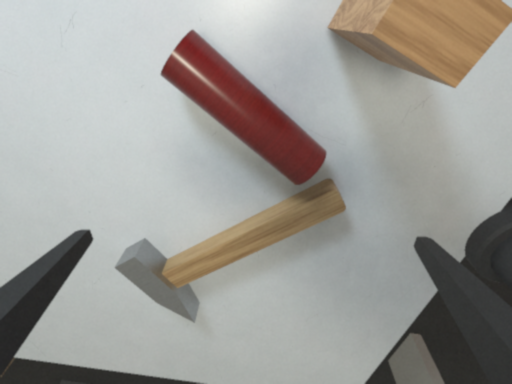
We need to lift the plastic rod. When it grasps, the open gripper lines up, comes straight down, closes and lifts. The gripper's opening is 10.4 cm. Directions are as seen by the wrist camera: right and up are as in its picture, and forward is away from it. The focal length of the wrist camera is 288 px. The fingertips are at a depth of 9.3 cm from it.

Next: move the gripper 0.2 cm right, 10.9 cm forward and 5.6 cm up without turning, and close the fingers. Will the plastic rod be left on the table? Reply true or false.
true

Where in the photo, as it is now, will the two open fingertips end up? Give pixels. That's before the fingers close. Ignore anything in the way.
[182, 131] and [330, 133]

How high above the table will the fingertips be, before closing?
4.6 cm

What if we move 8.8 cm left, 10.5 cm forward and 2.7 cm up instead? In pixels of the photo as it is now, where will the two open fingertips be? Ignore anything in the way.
[51, 172] and [201, 175]

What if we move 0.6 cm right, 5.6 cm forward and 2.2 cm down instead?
[165, 261] and [367, 266]

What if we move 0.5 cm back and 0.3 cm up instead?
[81, 228] and [425, 235]

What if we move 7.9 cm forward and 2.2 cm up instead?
[166, 177] and [341, 180]

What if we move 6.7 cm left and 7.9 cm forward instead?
[54, 215] and [227, 218]

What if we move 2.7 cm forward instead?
[128, 224] and [379, 229]

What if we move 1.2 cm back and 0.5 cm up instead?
[67, 221] and [439, 229]
